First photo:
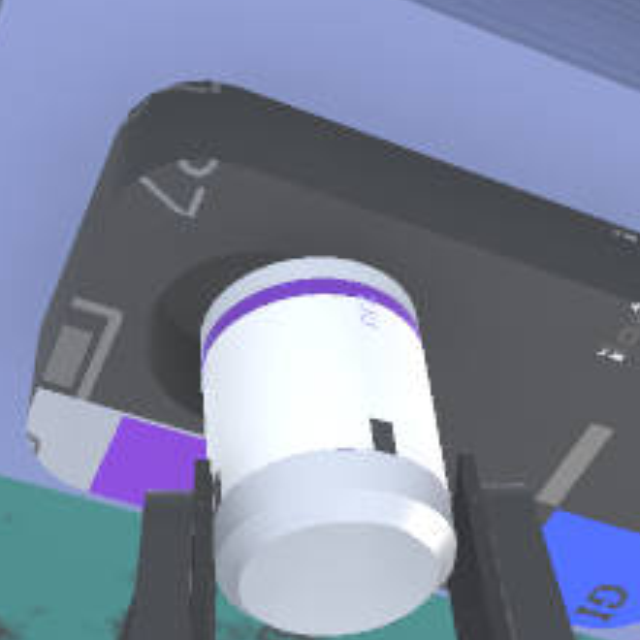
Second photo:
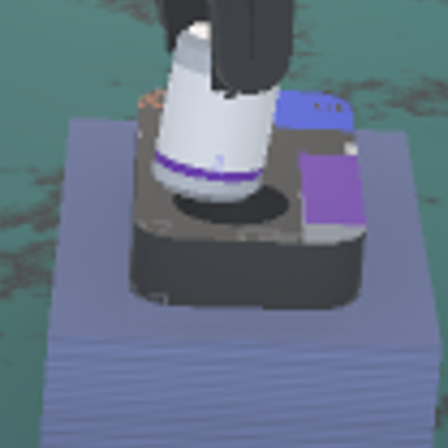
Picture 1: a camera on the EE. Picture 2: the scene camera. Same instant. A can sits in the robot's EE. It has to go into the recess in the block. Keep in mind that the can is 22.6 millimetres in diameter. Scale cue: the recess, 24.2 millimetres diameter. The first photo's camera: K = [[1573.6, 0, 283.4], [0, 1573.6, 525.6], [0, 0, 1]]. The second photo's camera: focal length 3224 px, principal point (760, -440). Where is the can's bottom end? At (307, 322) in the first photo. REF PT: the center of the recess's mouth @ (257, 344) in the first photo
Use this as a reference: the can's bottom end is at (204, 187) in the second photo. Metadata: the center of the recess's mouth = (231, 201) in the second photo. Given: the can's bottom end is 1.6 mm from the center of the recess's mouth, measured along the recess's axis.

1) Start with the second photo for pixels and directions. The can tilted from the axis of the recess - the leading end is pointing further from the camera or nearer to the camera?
Nearer

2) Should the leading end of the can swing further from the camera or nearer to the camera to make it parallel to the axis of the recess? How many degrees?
6.4° further

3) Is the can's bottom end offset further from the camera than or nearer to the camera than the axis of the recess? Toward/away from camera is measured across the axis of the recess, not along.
Further

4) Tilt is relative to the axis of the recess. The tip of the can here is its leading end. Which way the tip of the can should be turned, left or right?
It should be turned to the right.

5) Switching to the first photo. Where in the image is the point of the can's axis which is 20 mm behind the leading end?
(325, 472)

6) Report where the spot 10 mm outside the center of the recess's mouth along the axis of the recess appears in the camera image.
(258, 406)

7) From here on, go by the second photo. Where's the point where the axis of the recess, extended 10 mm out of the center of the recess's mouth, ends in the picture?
(235, 156)

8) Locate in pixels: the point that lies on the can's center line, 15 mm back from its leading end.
(217, 118)

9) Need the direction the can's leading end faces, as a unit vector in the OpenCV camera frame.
[-0.20, 0.98, 0.06]

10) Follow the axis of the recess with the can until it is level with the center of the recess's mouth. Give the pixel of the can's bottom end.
(203, 194)

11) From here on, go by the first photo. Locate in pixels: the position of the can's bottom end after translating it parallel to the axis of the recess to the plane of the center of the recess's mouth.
(306, 313)
